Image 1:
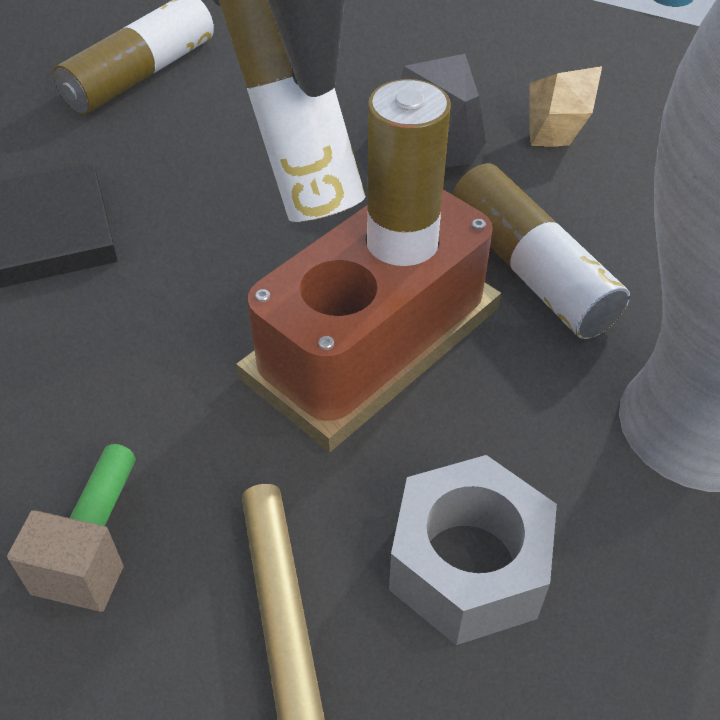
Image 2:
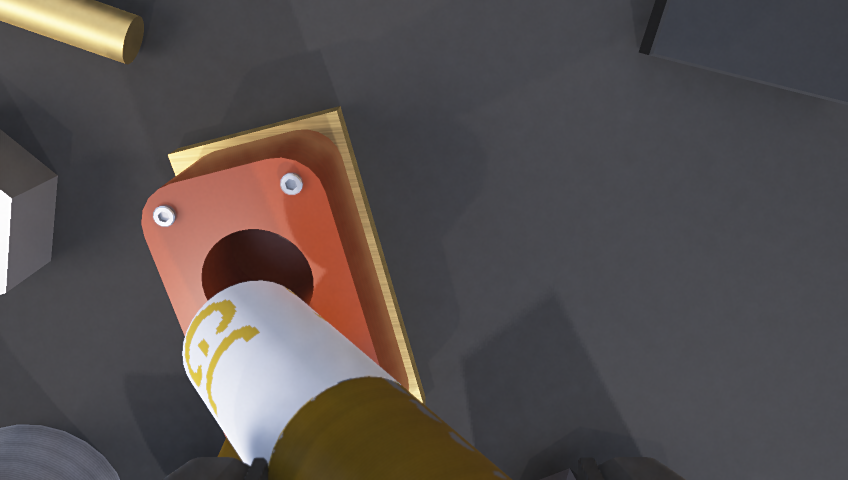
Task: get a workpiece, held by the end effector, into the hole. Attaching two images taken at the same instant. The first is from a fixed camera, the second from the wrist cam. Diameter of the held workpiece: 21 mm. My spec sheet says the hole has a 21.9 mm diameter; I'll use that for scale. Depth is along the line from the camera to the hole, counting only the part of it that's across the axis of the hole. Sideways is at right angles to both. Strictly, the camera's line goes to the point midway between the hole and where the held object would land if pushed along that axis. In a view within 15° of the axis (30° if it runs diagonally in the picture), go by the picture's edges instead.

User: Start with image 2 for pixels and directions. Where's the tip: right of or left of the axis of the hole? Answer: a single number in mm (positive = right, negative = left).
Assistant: 3.5

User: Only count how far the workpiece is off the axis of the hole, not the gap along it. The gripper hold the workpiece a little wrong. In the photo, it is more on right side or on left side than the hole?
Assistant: Right side

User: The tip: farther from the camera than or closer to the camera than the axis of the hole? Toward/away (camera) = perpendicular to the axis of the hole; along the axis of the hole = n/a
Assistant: Closer

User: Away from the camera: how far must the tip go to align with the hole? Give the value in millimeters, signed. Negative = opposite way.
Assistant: 2.5

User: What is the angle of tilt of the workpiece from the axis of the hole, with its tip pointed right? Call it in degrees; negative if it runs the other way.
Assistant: -29
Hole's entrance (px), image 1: (338, 287)
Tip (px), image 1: (327, 208)
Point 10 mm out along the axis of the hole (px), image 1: (338, 261)
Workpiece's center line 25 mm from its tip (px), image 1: (298, 114)
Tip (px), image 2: (248, 341)
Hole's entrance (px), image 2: (257, 282)
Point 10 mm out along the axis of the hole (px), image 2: (245, 303)
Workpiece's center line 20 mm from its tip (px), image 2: (299, 399)
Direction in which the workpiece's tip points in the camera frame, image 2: [-0.55, -0.29, 0.79]
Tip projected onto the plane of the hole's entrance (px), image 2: (279, 280)
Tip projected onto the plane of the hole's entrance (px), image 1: (329, 278)

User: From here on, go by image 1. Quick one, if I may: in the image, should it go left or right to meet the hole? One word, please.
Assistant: right

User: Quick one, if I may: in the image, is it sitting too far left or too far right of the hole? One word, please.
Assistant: left
